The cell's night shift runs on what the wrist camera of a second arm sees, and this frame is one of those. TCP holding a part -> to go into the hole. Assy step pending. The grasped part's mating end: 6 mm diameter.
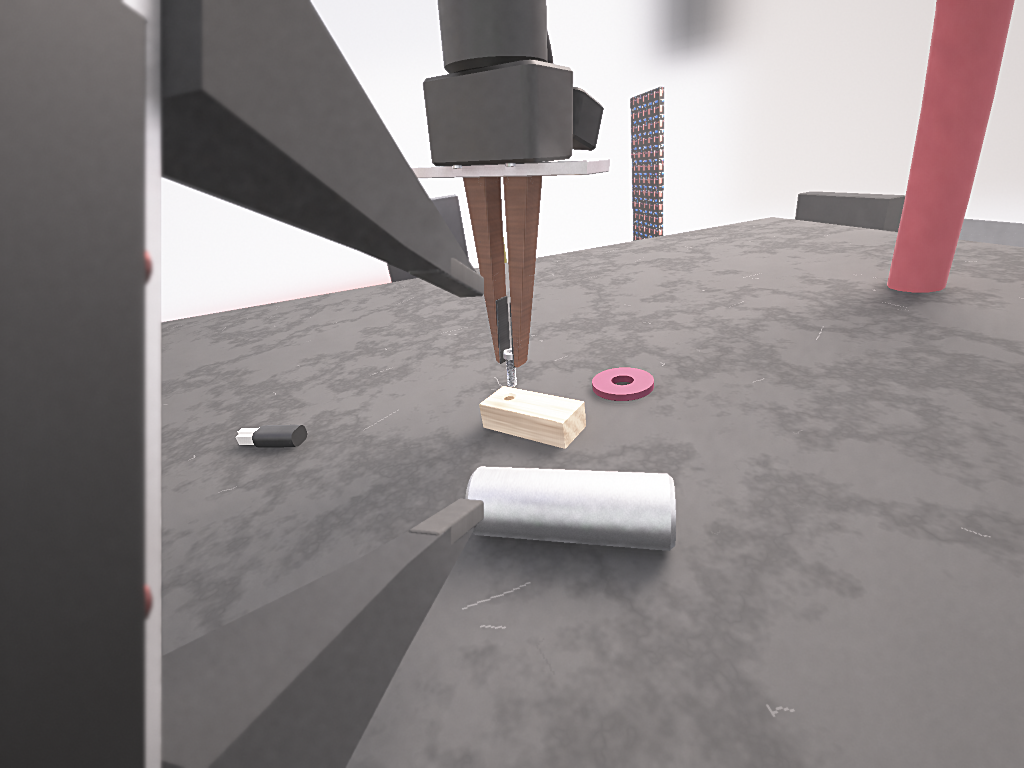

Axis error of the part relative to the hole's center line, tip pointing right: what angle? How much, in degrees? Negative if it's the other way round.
-5
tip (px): (512, 384)
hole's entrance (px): (509, 396)
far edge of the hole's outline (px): (508, 394)
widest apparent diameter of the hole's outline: 11 px
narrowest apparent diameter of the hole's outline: 5 px
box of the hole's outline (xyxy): [503, 394, 514, 399]
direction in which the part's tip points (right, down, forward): [0.05, 0.89, 0.45]
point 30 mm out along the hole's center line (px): (502, 354)
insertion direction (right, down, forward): [0.14, 0.89, 0.43]
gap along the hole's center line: 8 mm
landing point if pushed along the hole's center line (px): (513, 395)
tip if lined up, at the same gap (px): (507, 386)
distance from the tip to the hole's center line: 3 mm
